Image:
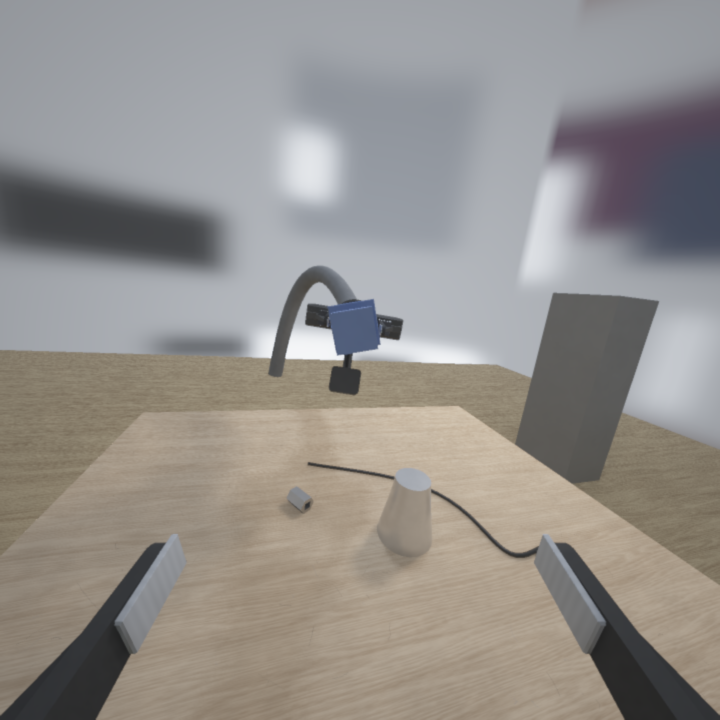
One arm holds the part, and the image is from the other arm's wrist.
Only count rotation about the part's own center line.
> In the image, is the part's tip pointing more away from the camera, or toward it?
toward
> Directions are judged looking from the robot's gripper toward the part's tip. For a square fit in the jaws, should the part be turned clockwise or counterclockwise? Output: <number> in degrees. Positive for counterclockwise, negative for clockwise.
19
